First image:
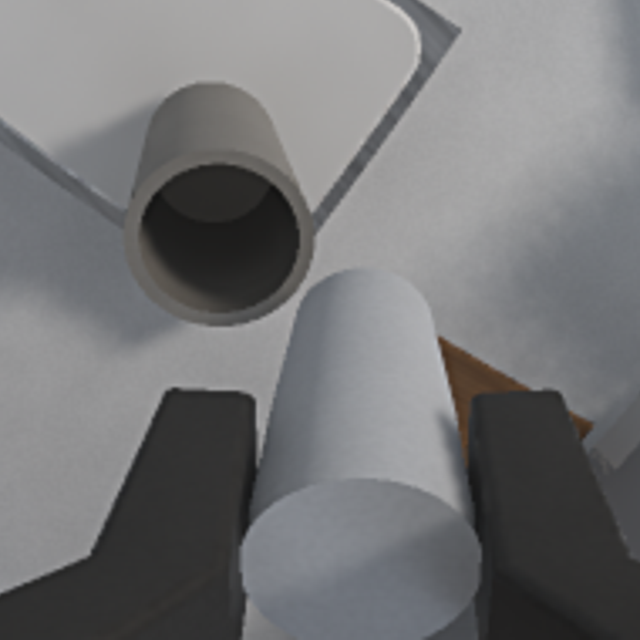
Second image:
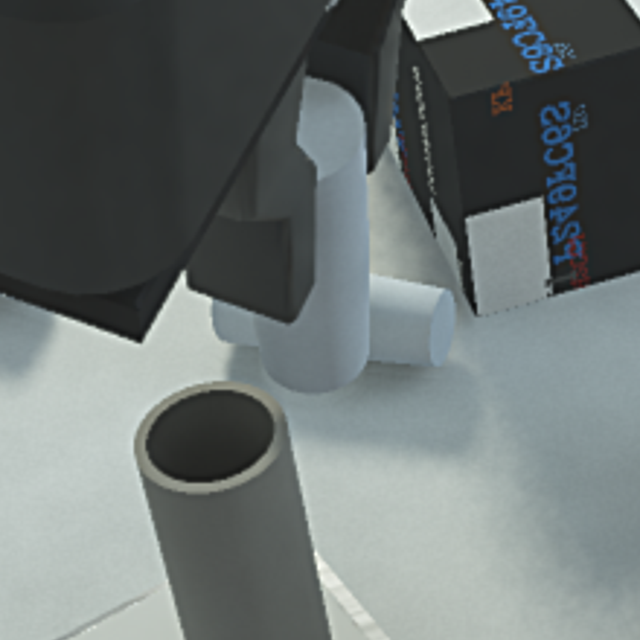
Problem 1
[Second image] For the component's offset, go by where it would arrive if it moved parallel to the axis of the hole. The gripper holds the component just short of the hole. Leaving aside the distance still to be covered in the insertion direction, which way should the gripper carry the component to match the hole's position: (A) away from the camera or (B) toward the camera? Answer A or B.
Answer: B
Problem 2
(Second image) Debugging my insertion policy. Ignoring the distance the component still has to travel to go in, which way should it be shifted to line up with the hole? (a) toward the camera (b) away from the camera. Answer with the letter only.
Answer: a
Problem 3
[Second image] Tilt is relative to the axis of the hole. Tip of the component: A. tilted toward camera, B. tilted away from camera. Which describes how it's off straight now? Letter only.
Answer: B
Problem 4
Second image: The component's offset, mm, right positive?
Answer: 16.3 mm
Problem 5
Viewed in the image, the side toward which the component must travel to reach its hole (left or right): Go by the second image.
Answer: Left
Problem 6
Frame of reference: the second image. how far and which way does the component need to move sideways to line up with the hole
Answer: 16.3 mm left
